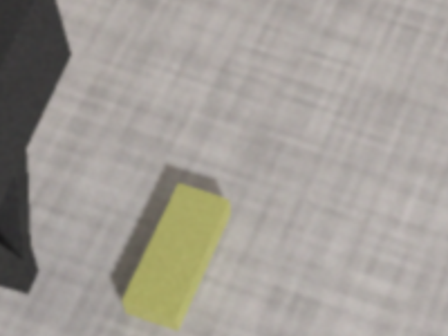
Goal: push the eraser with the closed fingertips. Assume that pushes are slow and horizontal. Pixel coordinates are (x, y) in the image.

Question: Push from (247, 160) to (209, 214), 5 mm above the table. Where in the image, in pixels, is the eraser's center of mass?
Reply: (178, 255)

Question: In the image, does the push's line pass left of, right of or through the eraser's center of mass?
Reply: Through it

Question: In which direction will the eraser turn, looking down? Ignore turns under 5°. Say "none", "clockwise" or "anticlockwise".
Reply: none
